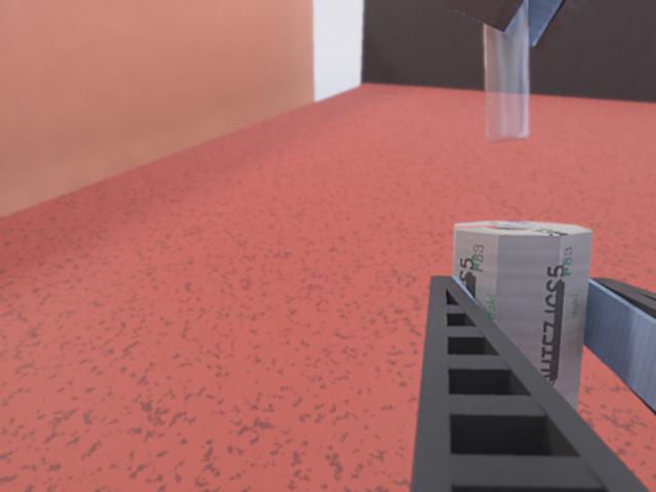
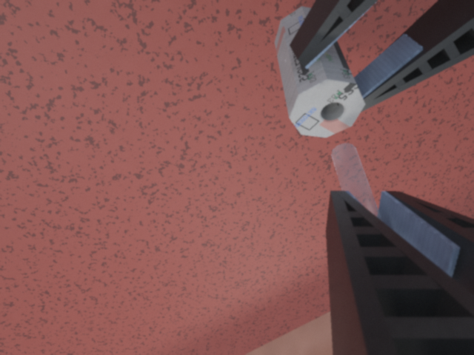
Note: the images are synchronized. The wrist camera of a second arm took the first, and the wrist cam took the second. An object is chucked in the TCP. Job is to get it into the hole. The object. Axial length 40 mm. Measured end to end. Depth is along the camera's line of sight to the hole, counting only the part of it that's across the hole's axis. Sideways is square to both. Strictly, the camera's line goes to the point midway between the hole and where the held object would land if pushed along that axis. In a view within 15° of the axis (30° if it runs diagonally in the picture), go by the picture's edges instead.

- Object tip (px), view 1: (507, 140)
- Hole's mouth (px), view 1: (509, 227)
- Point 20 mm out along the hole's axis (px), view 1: (514, 137)
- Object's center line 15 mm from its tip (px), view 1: (506, 70)
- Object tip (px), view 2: (343, 150)
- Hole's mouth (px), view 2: (332, 112)
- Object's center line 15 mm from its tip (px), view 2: (354, 183)
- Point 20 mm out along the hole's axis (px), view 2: (344, 148)
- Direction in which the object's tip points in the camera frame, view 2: [-0.06, -0.82, 0.57]
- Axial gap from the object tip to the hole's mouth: 19.6 mm
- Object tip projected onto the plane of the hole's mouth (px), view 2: (331, 115)
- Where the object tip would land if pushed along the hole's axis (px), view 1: (503, 227)
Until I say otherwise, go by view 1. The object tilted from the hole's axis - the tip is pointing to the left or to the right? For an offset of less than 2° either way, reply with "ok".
Right
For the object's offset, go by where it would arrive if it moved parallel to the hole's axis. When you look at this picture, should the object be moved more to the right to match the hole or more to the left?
right
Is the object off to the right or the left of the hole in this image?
The left
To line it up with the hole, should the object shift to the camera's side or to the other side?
the camera's side
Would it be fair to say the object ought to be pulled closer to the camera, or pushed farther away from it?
pulled
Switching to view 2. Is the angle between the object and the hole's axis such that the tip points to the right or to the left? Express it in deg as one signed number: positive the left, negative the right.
0
